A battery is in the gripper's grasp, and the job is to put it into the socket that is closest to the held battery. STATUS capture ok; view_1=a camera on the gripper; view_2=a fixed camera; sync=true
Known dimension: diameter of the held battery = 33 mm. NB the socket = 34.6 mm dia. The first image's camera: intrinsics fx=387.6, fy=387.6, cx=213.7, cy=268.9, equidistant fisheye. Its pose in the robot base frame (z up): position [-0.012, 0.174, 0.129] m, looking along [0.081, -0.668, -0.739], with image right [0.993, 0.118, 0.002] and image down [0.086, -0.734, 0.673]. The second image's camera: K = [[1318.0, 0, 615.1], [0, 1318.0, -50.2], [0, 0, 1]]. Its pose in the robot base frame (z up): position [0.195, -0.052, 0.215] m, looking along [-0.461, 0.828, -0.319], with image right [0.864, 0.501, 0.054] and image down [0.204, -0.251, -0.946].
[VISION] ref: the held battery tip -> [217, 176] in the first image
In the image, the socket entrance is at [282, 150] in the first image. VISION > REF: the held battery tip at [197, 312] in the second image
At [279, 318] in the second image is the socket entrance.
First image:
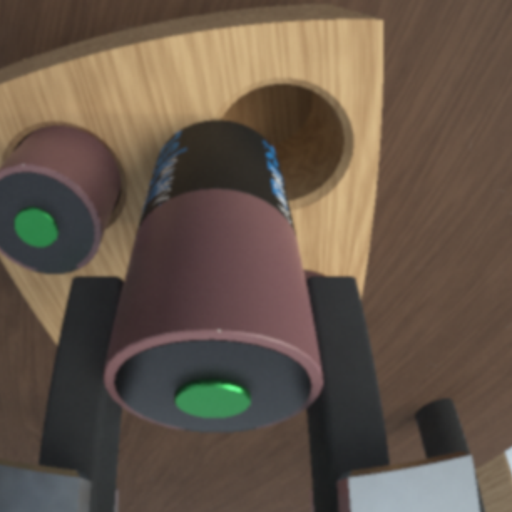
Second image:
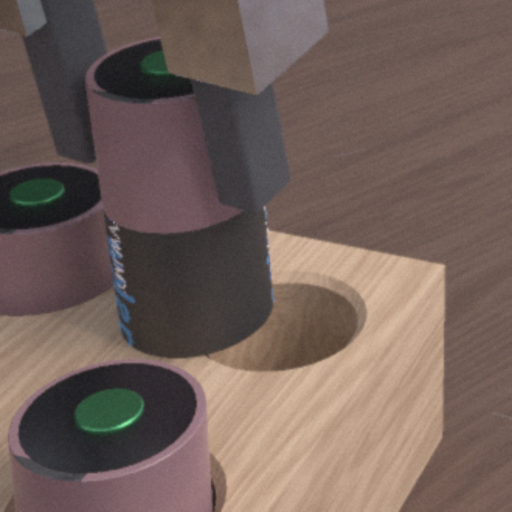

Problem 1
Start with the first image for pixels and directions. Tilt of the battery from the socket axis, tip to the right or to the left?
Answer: Right
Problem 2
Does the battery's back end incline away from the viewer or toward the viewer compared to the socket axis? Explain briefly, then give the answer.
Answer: Tip at [217, 176]
50 mm back along its center line: [214, 336]
If it were straight, that would be at [220, 328]
The difference has a component of 7.8 px away from the viewer
At about 3.87 px/mm, that's 7.8 / 3.87 = 2.0 mm
Its back end leans asin(2.0 / 50) = 2° that way, so its tip points toward the viewer
Answer: Away
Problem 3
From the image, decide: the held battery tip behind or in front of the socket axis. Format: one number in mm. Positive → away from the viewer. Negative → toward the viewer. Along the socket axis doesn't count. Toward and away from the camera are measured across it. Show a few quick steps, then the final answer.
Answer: The first image: tip at [217, 176], socket at [282, 150]
The second image: tip at [197, 312], socket at [279, 318]
Let g be the gap along the axis, d the offset away from the first image's camera, and s the offset to the right in the first image
s ≈ -17.6 mm
In the first image it looks 1.0 mm out along the axis: 0.44 g + 0.88 d + 0.18 s = 1.0
In the second image it looks 3.0 mm out along the axis: 0.83 g - 0.5 d - 0.25 s = 3.0
Solving: g = 0.9 mm, d = 4.3 mm
Answer: 4.3
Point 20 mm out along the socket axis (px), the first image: [295, 189]
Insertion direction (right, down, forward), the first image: [0.00, -0.67, 0.74]
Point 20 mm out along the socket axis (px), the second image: [277, 240]
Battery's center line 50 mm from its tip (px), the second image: [175, 113]
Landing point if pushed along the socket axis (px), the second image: [198, 316]
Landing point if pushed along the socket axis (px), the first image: [217, 175]
